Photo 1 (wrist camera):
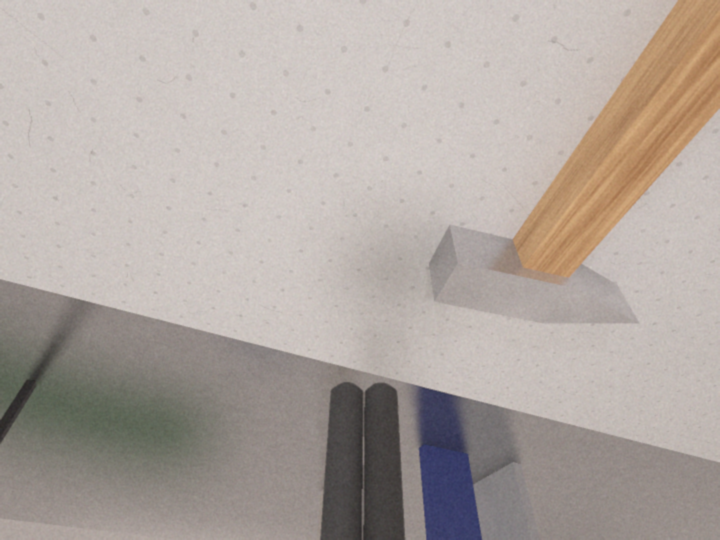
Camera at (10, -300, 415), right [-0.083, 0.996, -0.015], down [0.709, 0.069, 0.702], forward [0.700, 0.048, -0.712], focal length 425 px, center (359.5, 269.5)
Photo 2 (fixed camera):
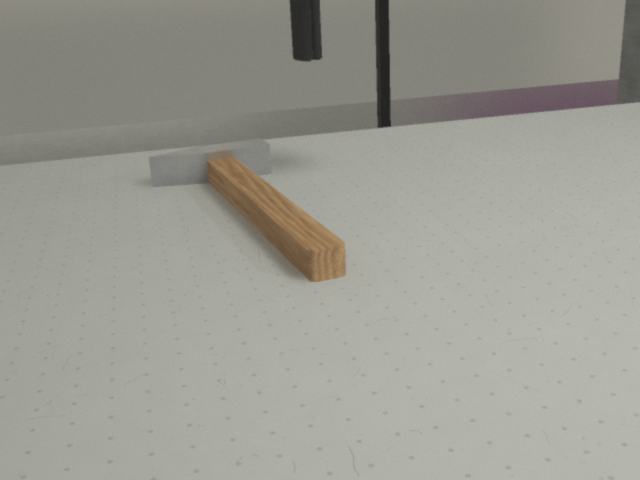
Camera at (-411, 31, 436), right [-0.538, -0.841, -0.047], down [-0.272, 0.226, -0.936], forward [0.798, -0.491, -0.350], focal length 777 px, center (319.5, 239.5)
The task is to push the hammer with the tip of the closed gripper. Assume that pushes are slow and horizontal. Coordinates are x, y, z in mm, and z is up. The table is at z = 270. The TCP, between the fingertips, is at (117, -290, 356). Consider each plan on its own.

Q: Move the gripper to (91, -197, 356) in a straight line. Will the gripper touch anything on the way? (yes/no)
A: no

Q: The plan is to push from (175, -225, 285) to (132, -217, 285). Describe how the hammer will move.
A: It slides along with almost no turn.

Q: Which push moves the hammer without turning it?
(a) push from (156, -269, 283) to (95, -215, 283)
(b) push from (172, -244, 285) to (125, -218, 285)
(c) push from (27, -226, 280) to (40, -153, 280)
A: (b)

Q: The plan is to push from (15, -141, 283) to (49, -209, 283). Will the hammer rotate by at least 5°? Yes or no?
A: Yes

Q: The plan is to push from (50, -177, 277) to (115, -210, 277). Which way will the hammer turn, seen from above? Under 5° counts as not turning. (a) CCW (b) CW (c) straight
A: a

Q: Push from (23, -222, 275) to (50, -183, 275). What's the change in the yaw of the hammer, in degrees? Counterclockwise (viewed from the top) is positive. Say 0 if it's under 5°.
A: -22

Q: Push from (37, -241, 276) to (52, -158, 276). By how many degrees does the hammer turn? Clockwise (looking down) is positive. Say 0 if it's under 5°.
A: 35

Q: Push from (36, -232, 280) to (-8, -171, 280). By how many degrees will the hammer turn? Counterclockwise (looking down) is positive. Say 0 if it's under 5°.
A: -14

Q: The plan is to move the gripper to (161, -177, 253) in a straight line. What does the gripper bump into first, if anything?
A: The hammer

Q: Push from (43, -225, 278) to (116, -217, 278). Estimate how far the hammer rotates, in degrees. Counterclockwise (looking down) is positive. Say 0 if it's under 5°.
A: -20
